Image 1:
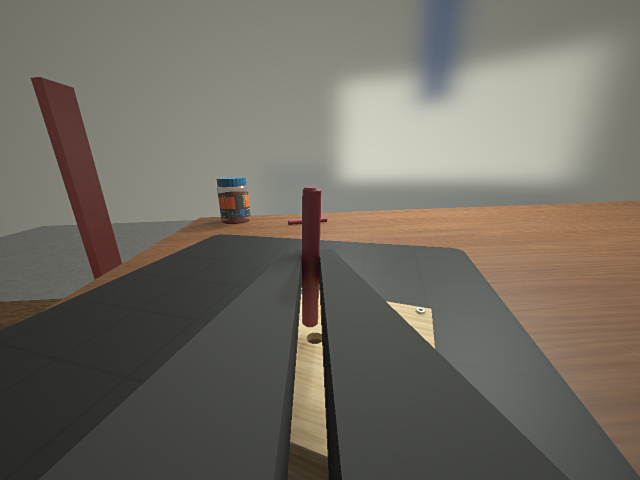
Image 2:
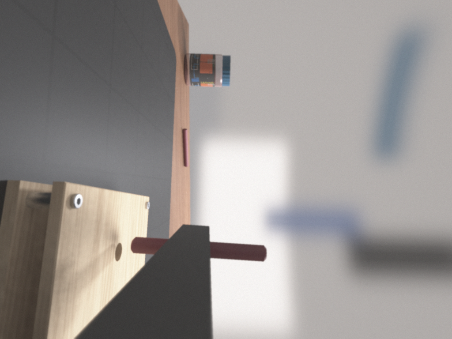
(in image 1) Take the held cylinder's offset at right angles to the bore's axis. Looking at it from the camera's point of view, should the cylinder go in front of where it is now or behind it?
front
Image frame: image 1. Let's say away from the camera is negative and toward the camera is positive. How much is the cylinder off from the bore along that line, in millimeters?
-2.9 mm
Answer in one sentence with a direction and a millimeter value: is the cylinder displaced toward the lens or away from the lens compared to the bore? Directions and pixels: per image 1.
It is displaced 2.9 mm away from the lens.
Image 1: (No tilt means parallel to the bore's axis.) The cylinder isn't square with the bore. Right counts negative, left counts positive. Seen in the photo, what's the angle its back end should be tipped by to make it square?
2°
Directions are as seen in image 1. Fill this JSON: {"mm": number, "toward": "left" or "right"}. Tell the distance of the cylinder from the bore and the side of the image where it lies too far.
{"mm": 2.1, "toward": "left"}
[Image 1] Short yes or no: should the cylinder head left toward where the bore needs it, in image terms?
No
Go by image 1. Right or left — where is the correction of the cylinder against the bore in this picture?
Right
